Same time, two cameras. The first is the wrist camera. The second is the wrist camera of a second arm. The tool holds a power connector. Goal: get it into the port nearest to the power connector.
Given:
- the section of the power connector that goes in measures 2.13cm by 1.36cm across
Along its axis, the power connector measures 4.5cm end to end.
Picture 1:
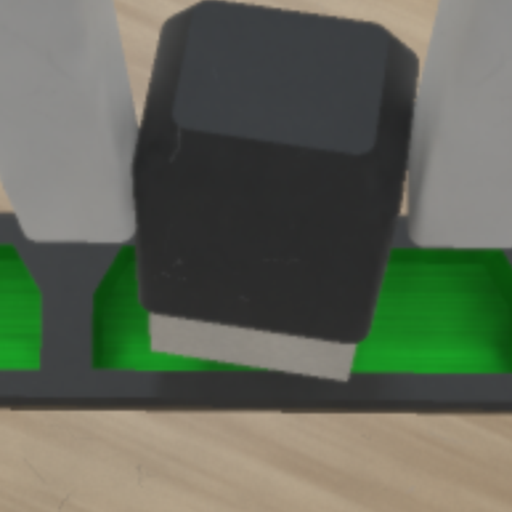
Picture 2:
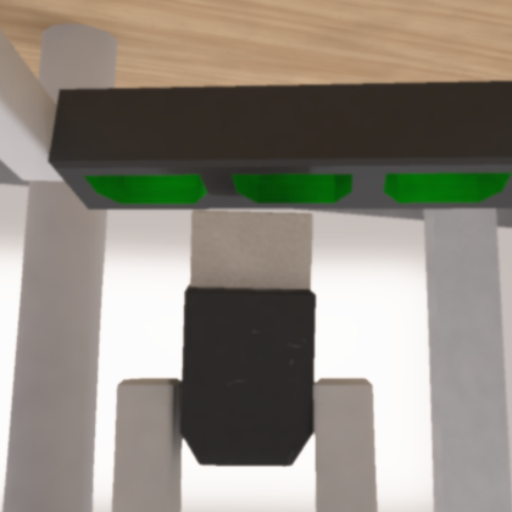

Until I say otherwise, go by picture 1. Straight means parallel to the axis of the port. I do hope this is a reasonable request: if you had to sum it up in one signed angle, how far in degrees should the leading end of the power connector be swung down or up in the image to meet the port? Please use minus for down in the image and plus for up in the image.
+21°
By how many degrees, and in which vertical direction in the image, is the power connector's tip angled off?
21° down
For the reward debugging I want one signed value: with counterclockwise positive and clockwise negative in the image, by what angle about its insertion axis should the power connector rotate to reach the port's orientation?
9°
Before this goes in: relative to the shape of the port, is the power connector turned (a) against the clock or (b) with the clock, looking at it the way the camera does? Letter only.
b
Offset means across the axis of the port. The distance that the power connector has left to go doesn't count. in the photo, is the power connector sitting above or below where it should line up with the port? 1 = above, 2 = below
2
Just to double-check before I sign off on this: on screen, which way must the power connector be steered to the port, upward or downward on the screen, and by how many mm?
Upward, 0.8 mm
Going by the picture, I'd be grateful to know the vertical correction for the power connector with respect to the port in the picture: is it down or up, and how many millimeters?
Up, 0.8 mm
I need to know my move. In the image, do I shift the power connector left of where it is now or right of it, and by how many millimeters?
Left of it, 7.7 mm
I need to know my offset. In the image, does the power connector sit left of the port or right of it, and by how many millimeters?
Right of it, 7.7 mm
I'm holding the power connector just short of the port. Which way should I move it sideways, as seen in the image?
Left.
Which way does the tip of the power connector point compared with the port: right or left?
Left
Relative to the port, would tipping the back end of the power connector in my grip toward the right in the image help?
No
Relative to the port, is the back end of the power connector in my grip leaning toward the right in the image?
Yes
